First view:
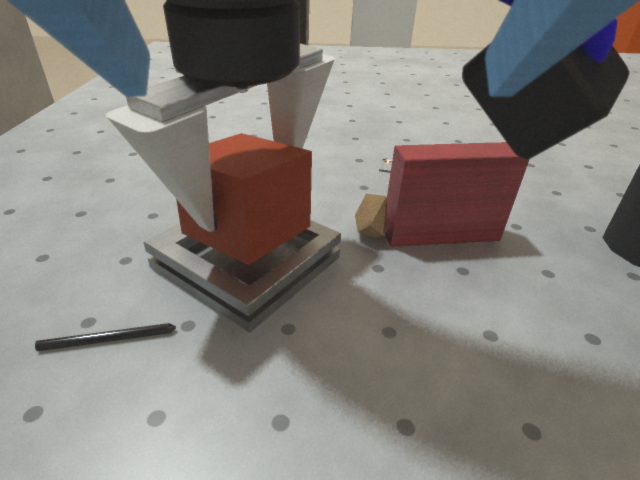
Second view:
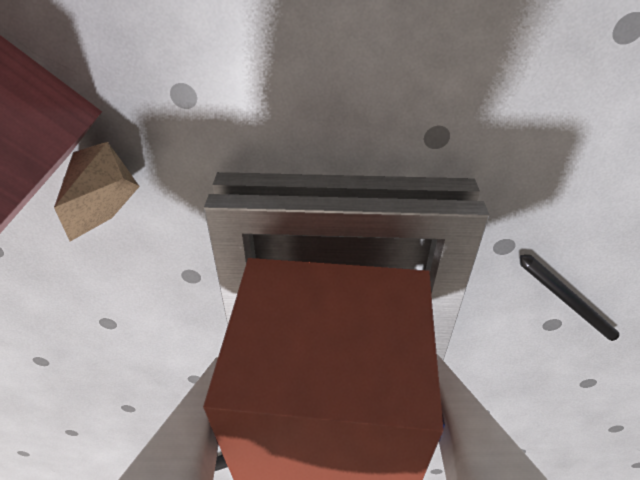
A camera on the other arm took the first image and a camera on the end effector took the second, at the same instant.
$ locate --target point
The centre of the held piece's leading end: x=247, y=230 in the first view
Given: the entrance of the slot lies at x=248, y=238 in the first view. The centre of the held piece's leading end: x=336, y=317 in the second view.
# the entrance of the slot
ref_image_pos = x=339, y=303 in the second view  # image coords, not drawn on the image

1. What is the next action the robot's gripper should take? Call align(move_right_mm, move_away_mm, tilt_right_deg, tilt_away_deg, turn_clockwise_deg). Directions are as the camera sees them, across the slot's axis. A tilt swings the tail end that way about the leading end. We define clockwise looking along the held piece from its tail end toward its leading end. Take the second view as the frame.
align(1.1, -1.7, 4, -3, 1)
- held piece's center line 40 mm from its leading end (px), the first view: x=242, y=164
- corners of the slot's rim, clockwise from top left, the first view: x=179, y=242, x=247, y=204, x=315, y=234, x=249, y=283
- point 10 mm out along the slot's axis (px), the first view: x=247, y=224
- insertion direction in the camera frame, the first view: [-0.02, 0.80, 0.59]
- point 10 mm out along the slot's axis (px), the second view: x=339, y=327
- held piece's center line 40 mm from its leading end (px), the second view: x=324, y=439
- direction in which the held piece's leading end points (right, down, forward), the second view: [0.11, -0.69, 0.71]
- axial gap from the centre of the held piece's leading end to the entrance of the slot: 4.8 mm
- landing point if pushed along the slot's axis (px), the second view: x=336, y=306
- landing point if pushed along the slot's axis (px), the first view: x=247, y=236
